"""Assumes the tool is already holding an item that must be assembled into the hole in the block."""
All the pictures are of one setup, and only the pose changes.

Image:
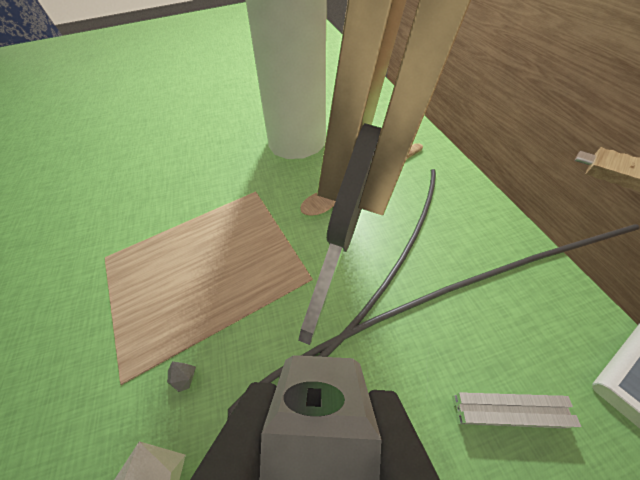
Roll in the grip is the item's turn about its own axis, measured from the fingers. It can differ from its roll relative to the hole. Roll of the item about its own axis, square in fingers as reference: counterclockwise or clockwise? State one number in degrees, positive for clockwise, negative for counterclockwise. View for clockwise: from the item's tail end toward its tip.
0

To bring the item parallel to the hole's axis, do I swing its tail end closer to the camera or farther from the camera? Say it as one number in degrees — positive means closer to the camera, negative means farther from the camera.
+6

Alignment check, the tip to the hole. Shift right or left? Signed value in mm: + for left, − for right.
-2.5
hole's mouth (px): x=314, y=397
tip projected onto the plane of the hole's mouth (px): x=302, y=384

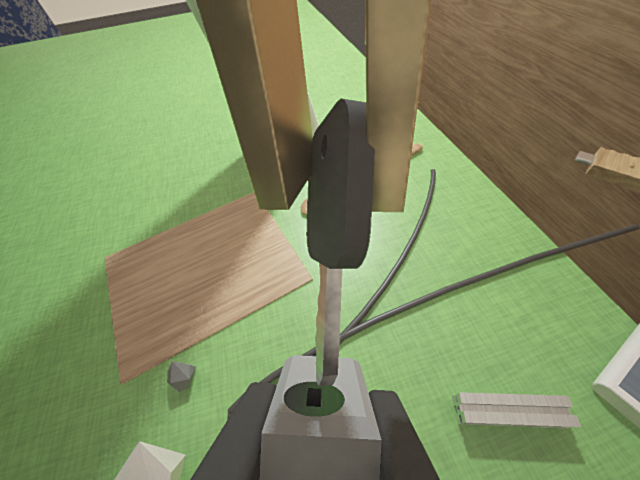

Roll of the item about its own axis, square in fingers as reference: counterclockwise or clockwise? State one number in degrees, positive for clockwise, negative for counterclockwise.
-29

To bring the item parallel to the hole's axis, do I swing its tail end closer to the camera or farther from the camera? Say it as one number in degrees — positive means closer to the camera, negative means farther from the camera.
-2

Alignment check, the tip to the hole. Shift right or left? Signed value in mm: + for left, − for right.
+1.9
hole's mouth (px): x=314, y=397
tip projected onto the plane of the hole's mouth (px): x=323, y=414

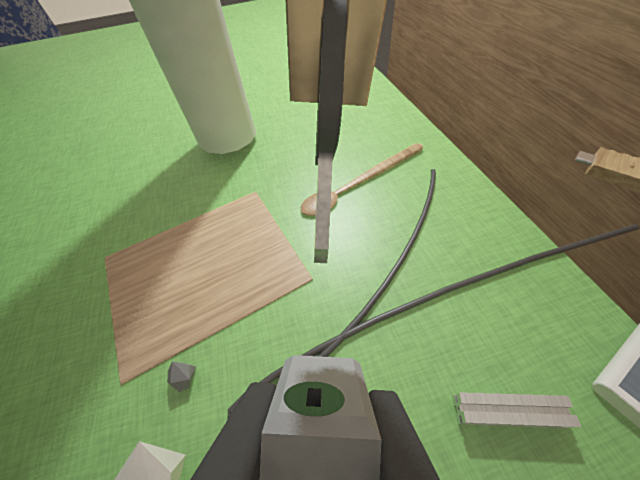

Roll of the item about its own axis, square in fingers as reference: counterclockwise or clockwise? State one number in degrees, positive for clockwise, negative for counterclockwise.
0

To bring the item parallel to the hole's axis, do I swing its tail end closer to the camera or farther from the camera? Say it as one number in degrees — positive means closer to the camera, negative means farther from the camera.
0

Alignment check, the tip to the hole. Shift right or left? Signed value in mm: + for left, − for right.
0.0
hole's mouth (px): x=314, y=397
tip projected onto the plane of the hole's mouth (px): x=314, y=392

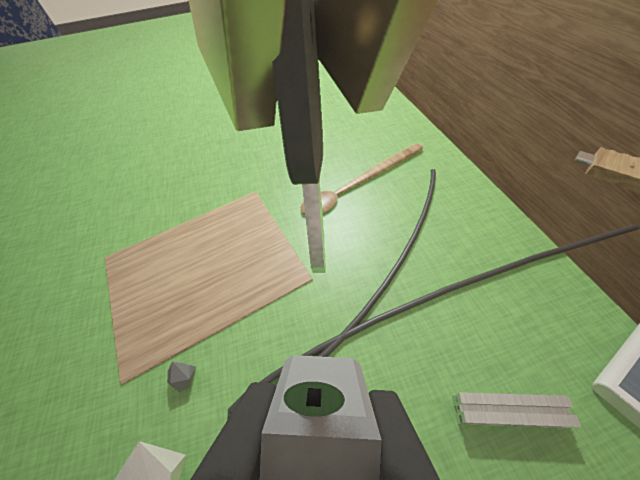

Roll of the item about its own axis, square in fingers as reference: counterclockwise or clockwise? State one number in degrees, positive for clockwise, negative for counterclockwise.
+31

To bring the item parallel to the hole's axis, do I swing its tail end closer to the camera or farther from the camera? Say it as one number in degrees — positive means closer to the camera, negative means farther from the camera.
-30
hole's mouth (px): x=314, y=397
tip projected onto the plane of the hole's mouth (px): x=314, y=386
